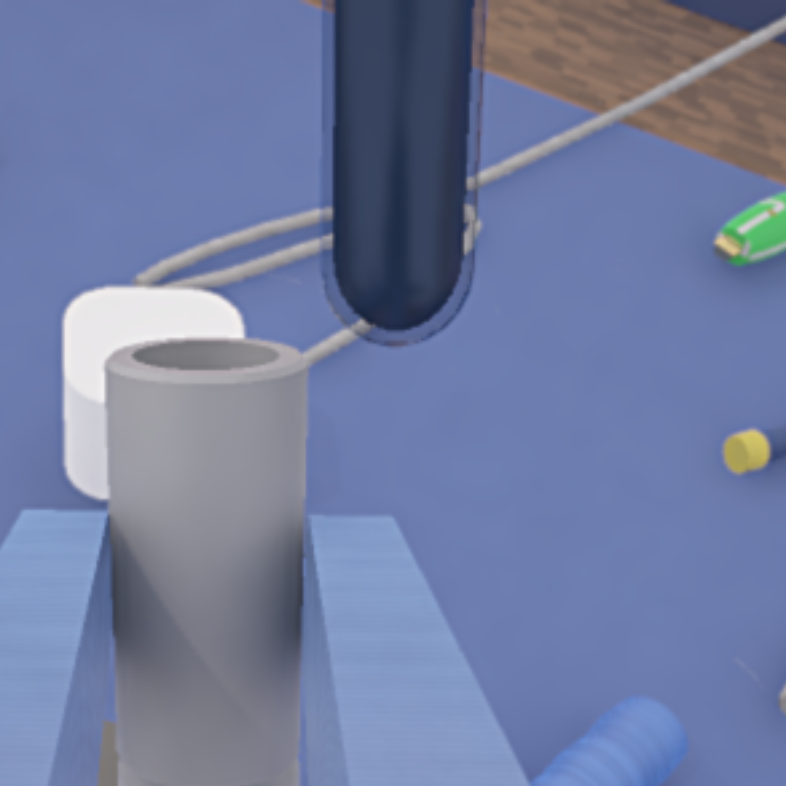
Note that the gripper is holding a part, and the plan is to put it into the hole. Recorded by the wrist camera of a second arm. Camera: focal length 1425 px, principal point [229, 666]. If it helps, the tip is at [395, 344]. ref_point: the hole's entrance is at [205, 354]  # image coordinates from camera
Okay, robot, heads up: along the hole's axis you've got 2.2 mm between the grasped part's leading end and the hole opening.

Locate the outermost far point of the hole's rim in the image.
[210, 340]

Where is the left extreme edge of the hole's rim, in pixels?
[132, 354]

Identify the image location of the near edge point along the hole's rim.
[201, 370]

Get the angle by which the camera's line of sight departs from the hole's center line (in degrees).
78.7

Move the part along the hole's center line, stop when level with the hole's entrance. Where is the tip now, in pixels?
[393, 385]

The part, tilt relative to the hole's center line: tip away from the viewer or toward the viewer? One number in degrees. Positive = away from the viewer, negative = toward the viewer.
-0.9

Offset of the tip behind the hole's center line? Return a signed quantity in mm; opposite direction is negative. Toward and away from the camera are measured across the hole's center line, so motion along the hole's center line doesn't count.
-8

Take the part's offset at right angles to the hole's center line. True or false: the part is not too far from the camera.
True

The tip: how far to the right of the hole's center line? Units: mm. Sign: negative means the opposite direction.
11

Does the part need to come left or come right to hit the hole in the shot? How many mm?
Left, 11 mm

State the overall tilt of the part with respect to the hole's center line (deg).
1.4
